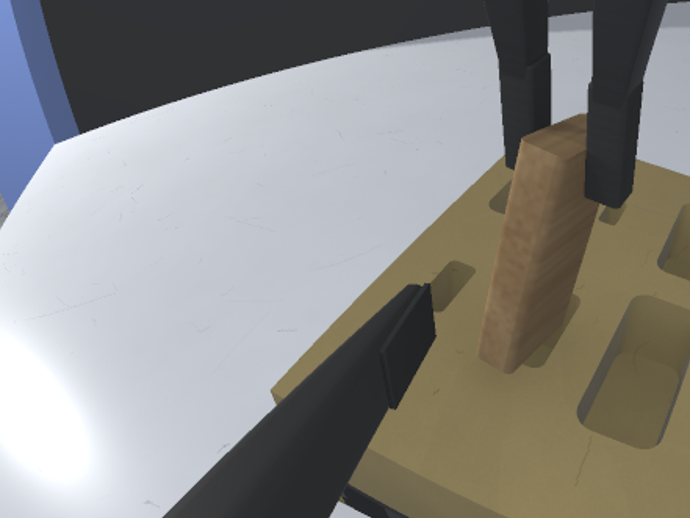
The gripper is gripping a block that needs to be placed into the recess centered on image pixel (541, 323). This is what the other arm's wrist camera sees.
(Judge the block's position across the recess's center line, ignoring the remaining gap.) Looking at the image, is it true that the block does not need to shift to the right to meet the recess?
No
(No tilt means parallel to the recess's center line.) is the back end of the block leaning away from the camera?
yes
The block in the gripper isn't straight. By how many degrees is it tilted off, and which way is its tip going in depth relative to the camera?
7.4°, tip toward the camera
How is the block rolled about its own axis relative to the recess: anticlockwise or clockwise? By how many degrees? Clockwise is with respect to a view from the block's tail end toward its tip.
clockwise, 7.3°
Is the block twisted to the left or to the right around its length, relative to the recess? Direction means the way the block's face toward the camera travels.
left
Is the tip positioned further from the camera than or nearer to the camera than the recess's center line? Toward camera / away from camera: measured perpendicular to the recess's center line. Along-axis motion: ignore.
nearer
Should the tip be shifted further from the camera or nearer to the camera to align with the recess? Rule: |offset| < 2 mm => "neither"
further
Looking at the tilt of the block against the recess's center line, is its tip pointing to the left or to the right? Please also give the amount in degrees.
left, 6.4°
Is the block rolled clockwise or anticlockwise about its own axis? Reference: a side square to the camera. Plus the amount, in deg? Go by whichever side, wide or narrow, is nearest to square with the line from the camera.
clockwise, 22.6°
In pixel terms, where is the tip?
(521, 336)
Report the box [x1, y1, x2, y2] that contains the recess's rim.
[494, 282, 583, 371]
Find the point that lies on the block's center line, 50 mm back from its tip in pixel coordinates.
(573, 142)
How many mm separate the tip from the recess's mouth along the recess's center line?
4.1 mm
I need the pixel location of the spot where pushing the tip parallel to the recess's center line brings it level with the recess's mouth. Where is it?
(520, 348)
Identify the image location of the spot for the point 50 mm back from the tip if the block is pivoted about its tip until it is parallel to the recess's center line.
(541, 152)
